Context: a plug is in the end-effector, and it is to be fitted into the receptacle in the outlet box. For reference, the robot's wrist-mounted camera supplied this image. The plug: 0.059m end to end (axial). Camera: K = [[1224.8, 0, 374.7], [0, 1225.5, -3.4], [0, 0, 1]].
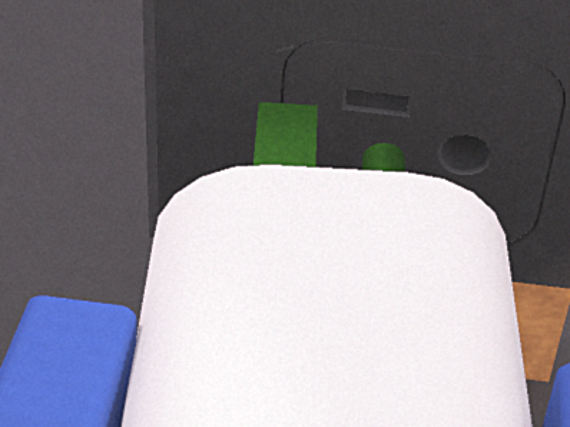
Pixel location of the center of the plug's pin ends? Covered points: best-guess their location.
(331, 152)
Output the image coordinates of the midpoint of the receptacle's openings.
(415, 149)
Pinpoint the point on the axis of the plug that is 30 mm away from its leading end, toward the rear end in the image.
(327, 376)
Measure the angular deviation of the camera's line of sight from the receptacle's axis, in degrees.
42°
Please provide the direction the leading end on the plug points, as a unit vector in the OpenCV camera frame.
[-0.02, -0.58, 0.81]
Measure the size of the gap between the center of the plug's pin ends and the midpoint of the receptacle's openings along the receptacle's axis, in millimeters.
6.6 mm
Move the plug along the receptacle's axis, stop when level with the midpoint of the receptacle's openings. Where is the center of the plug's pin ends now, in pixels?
(337, 114)
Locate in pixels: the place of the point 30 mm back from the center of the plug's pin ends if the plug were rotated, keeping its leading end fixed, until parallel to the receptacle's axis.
(295, 373)
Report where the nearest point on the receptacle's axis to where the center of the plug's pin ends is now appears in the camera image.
(411, 188)
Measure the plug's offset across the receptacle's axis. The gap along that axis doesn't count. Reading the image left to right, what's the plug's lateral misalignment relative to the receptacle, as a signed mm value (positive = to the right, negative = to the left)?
-9.5 mm
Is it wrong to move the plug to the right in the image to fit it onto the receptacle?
No
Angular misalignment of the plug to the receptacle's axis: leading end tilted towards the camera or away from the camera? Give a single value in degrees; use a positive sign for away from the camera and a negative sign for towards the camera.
0
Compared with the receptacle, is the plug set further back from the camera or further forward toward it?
Further forward
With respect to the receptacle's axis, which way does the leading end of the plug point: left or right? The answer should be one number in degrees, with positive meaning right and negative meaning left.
-6
